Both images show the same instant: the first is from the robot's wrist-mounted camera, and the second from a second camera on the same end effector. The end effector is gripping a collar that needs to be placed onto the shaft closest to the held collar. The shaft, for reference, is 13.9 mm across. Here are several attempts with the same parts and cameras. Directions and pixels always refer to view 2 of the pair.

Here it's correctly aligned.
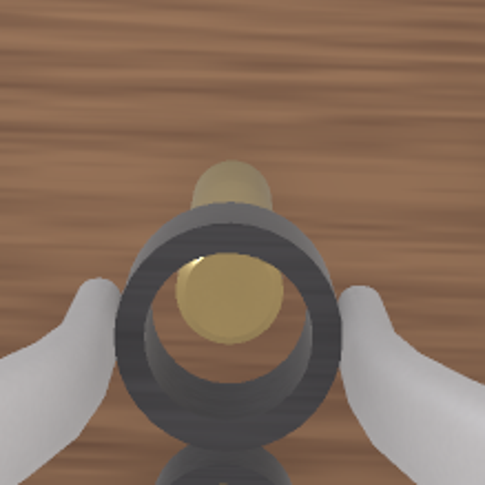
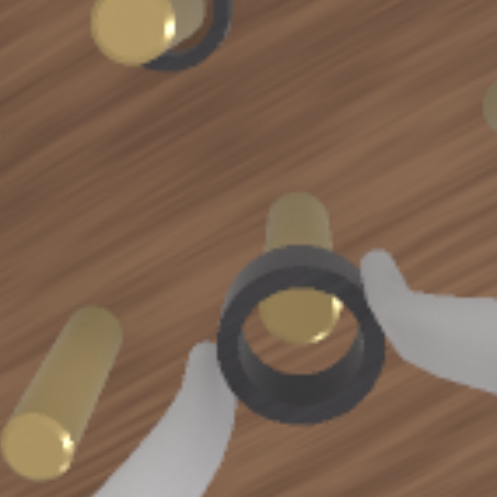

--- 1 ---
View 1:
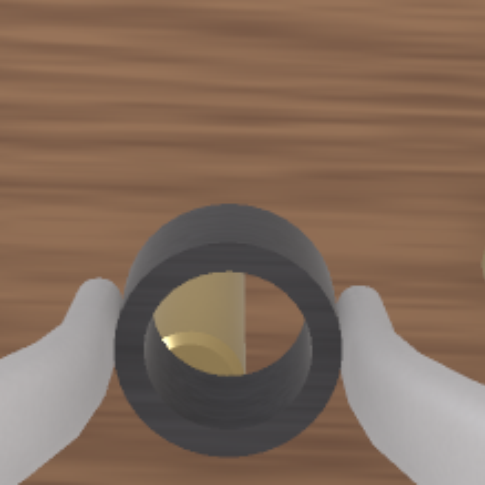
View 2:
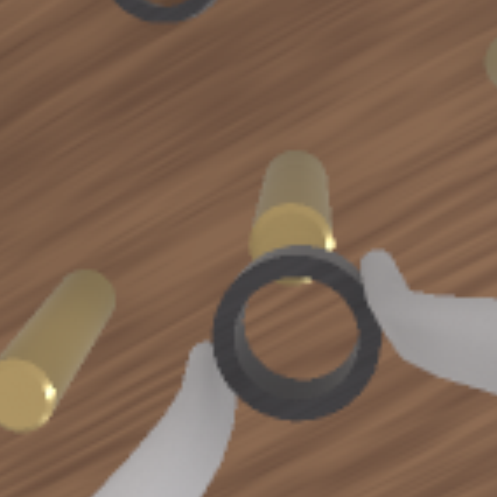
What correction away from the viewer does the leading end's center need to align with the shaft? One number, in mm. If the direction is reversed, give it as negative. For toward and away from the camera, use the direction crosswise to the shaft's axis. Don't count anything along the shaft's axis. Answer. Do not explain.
-12.4
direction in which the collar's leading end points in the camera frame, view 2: [0.08, -0.18, 0.98]

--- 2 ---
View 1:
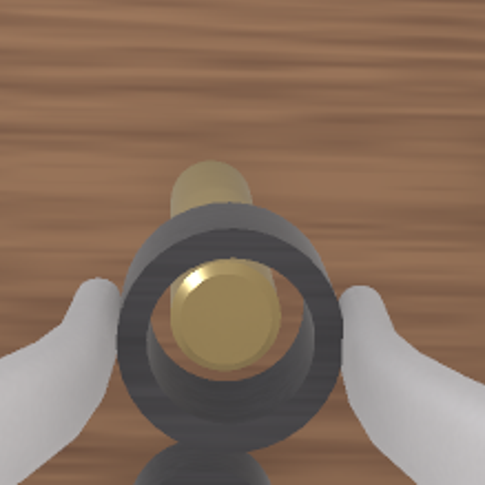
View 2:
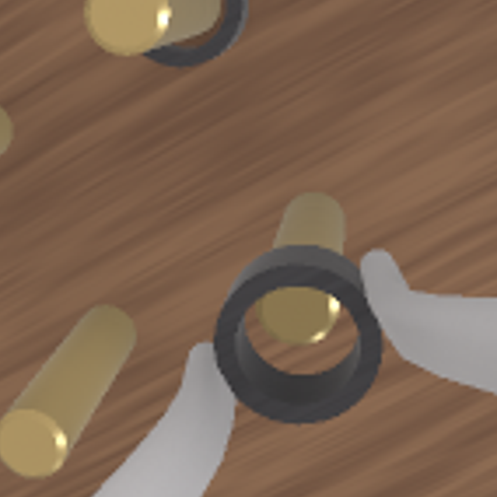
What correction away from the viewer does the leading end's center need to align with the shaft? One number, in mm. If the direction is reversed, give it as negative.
-1.6
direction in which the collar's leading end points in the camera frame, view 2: [0.06, -0.30, 0.95]

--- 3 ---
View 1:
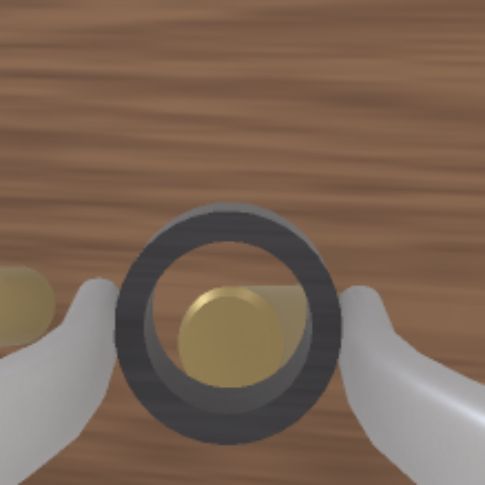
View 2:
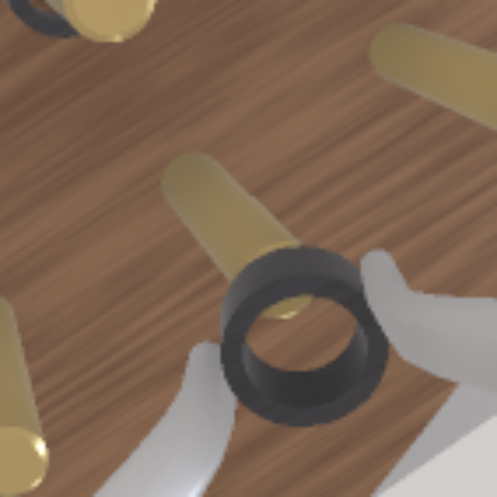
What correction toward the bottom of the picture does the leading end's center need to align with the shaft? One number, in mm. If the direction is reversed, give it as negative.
-4.5
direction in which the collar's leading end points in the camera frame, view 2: [-0.06, -0.40, 0.92]

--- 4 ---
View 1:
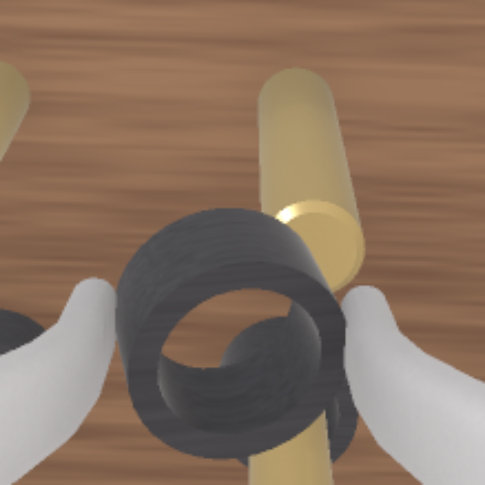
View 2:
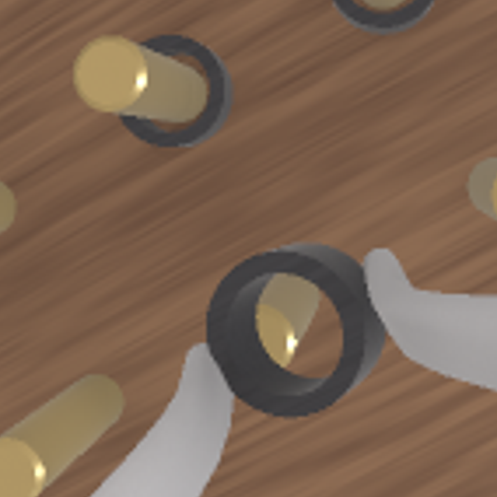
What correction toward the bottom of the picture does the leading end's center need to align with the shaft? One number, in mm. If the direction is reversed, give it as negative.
6.3
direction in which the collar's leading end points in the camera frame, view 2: [0.34, -0.16, 0.93]

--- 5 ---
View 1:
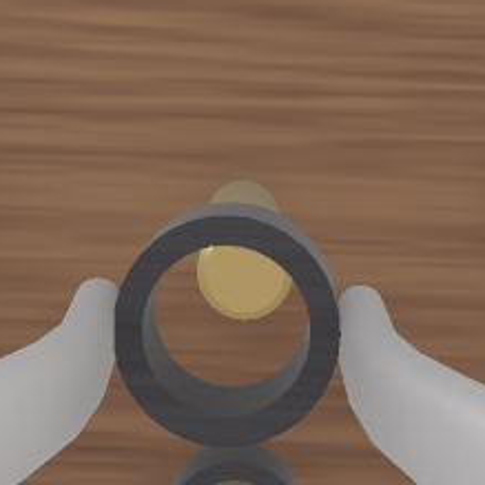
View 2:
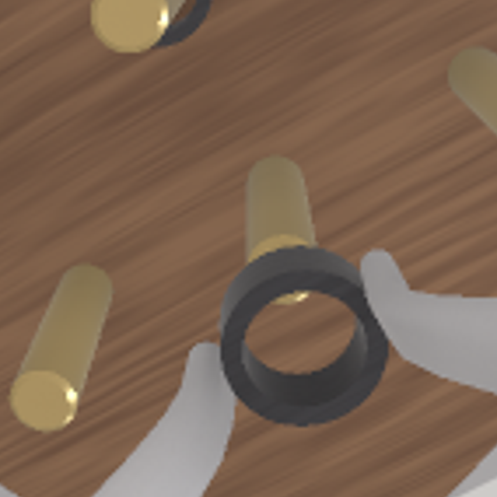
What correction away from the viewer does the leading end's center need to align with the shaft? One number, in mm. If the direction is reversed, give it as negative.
0.8
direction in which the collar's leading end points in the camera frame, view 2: [-0.07, -0.35, 0.93]
